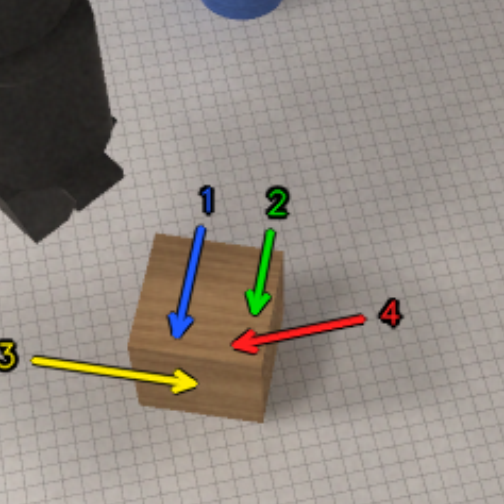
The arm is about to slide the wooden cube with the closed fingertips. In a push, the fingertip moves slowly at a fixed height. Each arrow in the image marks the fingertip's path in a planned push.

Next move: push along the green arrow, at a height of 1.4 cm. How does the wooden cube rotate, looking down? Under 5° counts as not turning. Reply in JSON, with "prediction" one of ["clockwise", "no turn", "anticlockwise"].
{"prediction": "clockwise"}
